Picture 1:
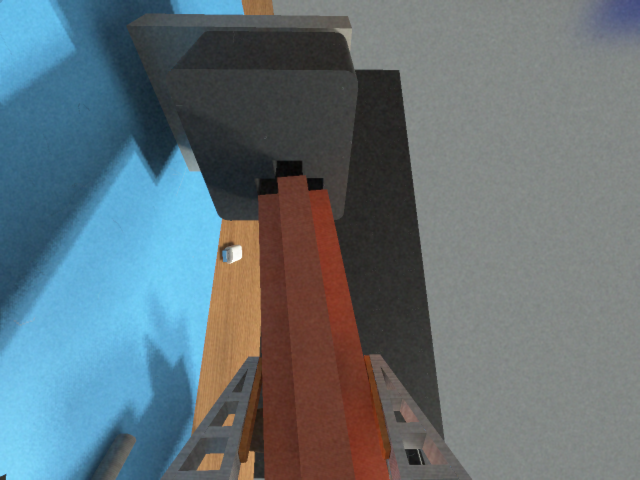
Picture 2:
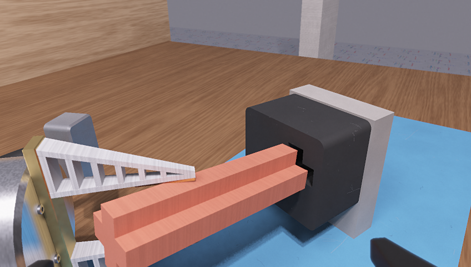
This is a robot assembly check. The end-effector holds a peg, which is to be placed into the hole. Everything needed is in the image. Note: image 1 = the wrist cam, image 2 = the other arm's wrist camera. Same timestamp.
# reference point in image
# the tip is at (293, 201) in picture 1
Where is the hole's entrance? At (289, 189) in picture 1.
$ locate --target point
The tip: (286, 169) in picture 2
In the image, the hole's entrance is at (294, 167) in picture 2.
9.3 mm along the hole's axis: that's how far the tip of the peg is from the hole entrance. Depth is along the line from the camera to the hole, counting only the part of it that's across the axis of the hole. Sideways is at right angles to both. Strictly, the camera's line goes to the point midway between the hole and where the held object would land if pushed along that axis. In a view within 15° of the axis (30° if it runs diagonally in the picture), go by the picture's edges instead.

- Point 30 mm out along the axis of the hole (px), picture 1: (286, 228)
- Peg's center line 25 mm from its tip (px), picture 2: (263, 178)
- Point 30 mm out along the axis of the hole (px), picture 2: (264, 181)
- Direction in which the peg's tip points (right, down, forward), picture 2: [0.73, -0.19, 0.65]
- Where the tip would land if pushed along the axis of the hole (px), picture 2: (295, 165)
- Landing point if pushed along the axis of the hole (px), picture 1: (294, 190)
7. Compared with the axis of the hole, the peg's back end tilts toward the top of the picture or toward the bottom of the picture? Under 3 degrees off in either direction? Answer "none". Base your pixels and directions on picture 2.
none
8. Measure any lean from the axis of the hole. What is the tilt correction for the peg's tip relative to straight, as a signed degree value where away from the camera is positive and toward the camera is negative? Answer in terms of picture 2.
-9°
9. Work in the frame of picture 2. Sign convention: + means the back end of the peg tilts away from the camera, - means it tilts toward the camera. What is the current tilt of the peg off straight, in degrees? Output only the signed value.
-9
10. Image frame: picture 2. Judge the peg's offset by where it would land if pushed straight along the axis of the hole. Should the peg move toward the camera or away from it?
away
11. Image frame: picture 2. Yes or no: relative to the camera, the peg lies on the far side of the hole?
No
